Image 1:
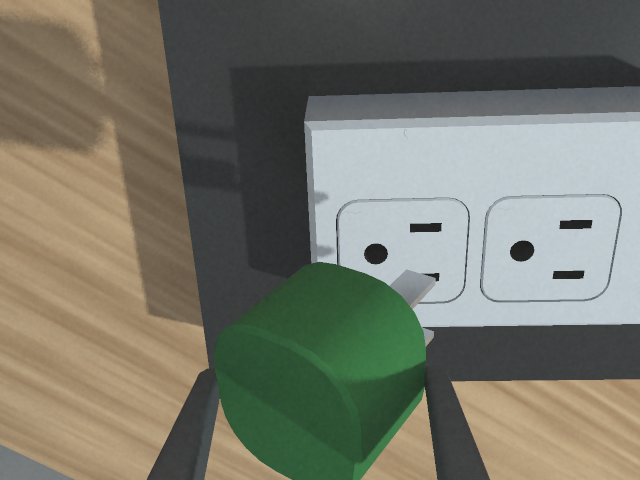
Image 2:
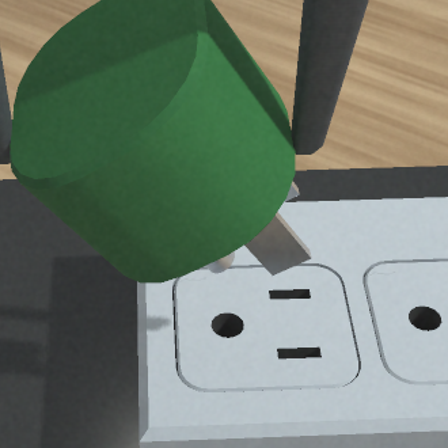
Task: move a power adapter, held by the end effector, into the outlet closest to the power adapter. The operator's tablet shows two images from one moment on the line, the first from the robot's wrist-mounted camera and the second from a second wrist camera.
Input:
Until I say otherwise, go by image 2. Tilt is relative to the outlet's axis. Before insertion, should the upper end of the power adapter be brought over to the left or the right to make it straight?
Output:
right

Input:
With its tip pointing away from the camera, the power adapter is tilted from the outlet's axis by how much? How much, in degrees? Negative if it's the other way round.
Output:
9

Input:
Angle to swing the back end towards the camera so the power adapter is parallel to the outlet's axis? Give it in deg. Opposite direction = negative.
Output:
-9

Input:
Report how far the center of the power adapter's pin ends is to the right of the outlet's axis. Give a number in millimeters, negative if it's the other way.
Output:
-2.1

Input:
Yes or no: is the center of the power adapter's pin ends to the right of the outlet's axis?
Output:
no
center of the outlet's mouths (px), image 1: (402, 253)
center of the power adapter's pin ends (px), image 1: (398, 295)
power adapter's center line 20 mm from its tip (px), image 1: (344, 350)
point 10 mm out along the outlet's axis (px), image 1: (405, 275)
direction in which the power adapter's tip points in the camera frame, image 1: [0.57, -0.44, 0.70]
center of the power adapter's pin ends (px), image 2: (256, 246)
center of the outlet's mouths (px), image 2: (263, 323)
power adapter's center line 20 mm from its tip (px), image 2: (184, 166)
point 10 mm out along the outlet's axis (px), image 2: (267, 282)
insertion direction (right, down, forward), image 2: [0.01, 0.66, 0.75]
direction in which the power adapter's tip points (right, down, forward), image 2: [0.55, 0.49, 0.68]
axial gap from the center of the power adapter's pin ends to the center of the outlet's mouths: 18.0 mm
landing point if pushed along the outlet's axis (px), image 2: (250, 324)
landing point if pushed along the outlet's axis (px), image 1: (392, 253)
